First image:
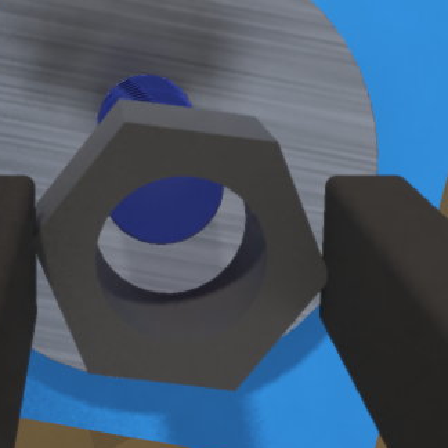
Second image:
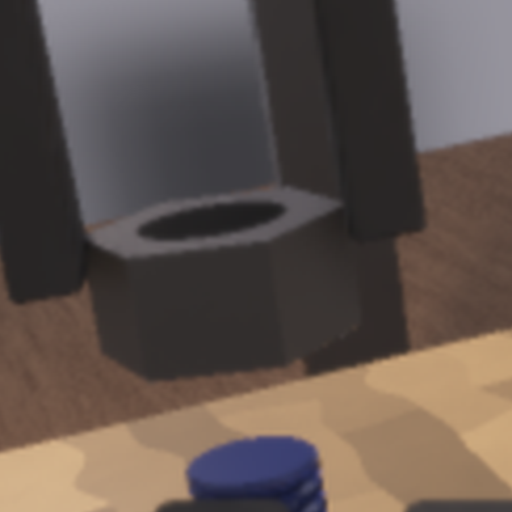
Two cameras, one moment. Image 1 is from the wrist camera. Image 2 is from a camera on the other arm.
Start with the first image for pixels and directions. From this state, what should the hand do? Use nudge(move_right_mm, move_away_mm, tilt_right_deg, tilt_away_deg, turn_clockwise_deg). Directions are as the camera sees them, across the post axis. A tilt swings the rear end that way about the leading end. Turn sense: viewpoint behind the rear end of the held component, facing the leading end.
nudge(0.2, 0.0, -1, 0, 0)
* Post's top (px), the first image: (162, 186)
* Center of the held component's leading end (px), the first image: (169, 220)
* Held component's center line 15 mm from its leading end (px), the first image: (179, 254)
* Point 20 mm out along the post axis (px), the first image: (172, 224)
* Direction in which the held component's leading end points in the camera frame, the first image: [-0.03, -0.18, 0.98]
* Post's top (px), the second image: (251, 459)
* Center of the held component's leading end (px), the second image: (229, 340)
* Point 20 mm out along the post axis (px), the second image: (228, 324)
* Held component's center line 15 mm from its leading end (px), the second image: (213, 234)
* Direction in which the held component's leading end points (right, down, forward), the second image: [0.15, 0.94, 0.30]
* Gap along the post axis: 17.8 mm
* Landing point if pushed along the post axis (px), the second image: (250, 459)
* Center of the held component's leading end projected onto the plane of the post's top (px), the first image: (161, 186)
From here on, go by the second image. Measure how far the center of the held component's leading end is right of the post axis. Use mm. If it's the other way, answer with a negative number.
-0.2
